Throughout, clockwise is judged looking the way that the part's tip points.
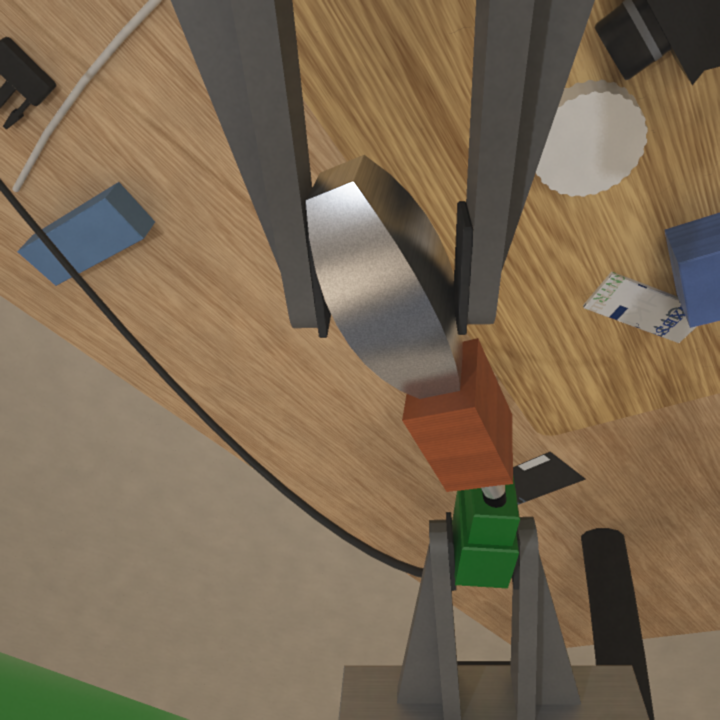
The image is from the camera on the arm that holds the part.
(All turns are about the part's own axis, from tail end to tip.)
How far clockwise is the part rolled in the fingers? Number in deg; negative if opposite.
8
